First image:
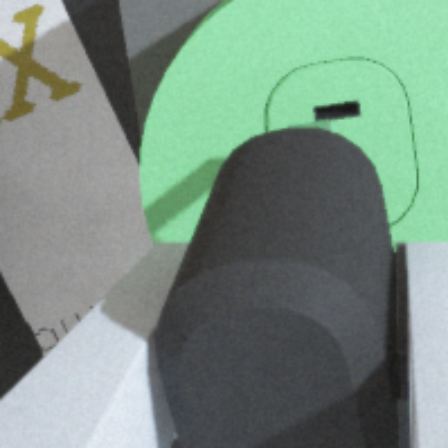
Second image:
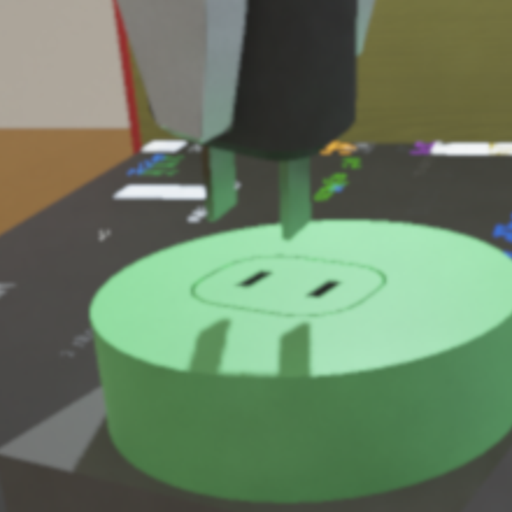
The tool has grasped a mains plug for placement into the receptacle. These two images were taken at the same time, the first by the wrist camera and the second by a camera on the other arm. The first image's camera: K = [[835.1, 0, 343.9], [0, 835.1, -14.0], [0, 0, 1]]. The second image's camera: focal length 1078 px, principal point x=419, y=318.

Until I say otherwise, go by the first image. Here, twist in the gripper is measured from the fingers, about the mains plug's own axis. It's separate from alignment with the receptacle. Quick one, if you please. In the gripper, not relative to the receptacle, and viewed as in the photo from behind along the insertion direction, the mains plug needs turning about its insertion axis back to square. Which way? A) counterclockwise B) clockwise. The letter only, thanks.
B

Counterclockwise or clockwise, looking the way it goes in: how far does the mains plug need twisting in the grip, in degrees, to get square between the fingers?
clockwise, 8 degrees

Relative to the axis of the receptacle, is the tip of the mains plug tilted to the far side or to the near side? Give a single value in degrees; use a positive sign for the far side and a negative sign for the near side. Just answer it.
-8

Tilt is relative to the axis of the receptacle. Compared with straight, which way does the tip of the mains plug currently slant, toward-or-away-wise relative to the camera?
Toward the camera

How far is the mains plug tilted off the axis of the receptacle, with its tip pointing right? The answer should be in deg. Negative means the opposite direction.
10

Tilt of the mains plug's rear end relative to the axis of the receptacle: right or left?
Left

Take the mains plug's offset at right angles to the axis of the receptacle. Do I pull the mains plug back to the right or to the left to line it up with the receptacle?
right

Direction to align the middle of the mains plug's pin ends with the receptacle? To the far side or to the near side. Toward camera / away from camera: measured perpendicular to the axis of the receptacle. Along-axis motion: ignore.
Far side

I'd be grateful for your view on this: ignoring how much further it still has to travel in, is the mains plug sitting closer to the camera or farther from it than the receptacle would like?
closer
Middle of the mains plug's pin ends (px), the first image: x=317, y=165
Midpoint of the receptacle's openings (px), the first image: x=342, y=149
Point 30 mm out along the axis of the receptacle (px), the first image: x=363, y=216
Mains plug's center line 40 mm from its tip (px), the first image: x=285, y=352
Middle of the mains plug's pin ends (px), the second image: x=258, y=222
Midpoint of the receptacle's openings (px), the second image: x=288, y=283
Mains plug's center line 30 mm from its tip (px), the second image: x=249, y=28
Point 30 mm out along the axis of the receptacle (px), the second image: x=272, y=92
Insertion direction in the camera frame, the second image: [0.03, 0.92, 0.38]
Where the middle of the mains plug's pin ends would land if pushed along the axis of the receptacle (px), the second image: x=264, y=292
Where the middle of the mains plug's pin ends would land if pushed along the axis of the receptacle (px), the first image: x=313, y=144

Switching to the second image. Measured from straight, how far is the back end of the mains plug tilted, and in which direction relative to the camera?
13°, toward the camera
